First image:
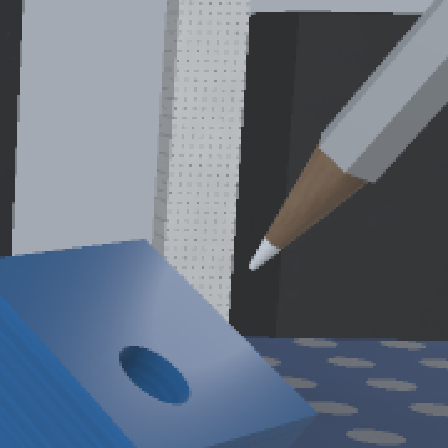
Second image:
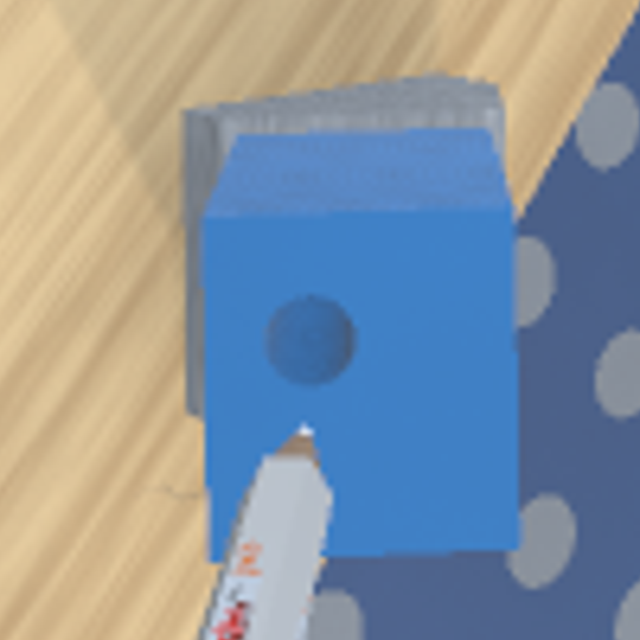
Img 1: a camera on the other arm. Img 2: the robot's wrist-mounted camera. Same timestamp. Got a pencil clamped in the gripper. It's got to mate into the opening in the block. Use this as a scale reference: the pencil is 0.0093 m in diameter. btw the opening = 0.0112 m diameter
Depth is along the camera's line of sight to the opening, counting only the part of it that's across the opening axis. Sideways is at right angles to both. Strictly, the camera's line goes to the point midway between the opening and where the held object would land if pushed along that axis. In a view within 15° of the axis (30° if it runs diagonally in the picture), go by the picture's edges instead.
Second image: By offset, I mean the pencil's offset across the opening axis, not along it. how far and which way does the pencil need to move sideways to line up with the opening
0.7 mm left

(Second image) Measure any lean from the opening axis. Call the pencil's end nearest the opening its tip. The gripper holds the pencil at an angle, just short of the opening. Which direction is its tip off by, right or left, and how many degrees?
Right, 3 degrees

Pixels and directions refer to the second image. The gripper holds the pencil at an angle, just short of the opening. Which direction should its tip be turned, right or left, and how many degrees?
Left, 3 degrees

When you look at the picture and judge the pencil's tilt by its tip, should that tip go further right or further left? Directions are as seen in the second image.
The tip should go further left.

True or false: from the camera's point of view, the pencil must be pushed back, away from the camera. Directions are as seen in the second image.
False

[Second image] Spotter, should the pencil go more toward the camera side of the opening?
Yes
